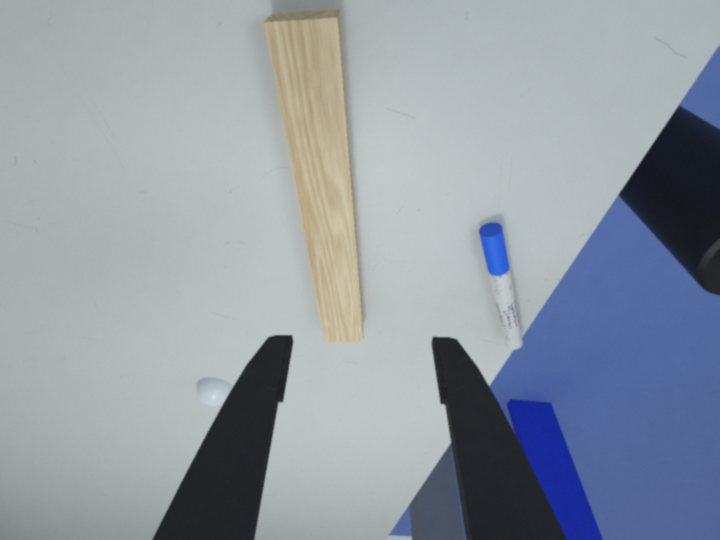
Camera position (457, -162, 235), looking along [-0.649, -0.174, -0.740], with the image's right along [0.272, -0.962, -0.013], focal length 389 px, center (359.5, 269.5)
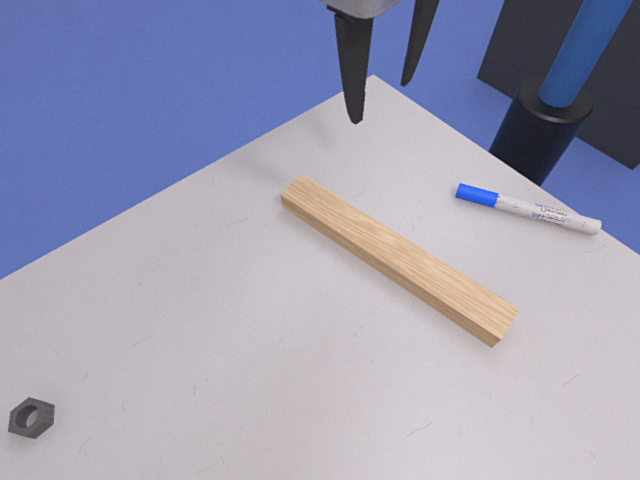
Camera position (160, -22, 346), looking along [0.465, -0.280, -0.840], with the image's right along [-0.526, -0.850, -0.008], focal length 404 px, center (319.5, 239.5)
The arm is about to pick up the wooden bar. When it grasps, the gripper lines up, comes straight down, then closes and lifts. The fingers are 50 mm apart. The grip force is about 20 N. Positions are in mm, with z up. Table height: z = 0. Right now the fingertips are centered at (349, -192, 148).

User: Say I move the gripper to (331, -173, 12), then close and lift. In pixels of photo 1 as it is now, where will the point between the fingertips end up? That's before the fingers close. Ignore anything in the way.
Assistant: (327, 178)

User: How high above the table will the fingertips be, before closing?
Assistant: 12 mm

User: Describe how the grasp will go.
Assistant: It's held firmly, and lifts cleanly.

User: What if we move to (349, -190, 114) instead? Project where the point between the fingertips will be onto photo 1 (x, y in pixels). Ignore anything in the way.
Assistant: (358, 274)

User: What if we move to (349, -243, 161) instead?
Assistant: (498, 394)

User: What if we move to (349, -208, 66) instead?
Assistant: (392, 218)

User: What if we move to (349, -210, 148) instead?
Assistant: (408, 347)
